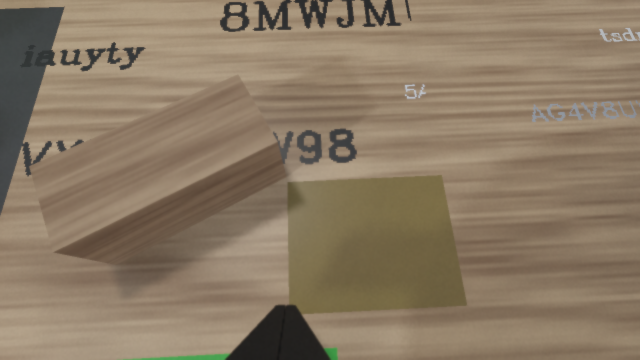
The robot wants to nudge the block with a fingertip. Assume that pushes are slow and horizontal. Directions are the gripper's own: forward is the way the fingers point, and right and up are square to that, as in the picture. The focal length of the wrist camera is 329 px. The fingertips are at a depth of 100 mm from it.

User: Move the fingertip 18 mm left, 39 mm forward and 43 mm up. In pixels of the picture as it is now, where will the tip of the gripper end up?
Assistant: (243, 140)

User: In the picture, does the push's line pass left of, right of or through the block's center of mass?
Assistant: Right of it

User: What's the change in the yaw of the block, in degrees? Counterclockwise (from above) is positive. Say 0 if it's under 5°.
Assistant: 23
